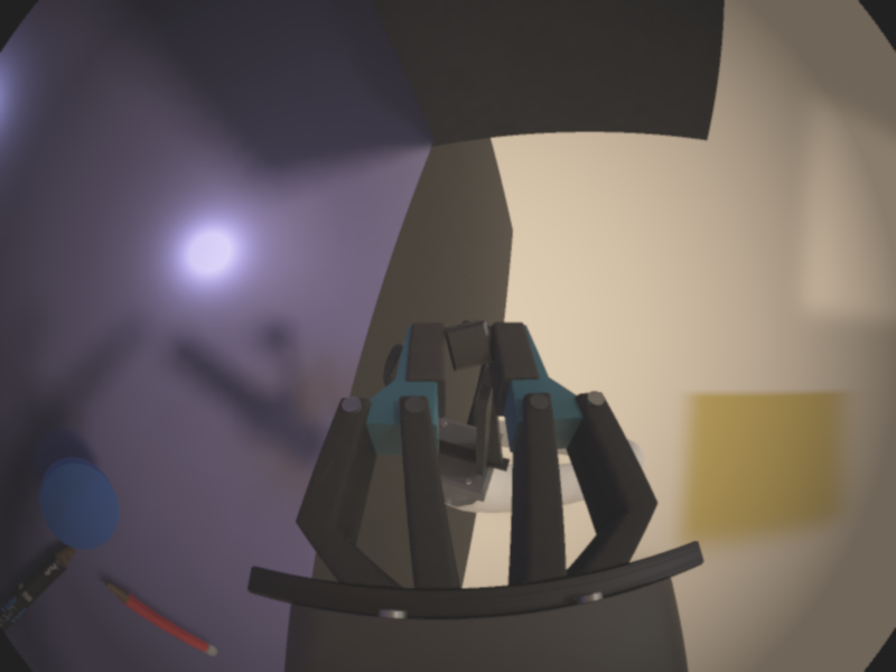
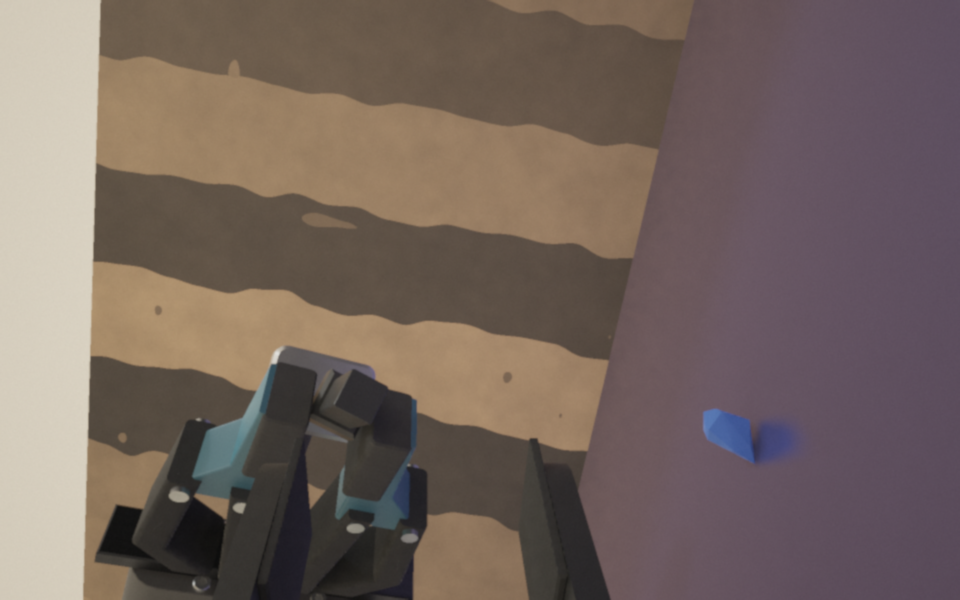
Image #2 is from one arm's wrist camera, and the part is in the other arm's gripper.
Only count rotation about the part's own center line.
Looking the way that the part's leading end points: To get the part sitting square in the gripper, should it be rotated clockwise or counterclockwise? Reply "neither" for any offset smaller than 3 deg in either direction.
Clockwise
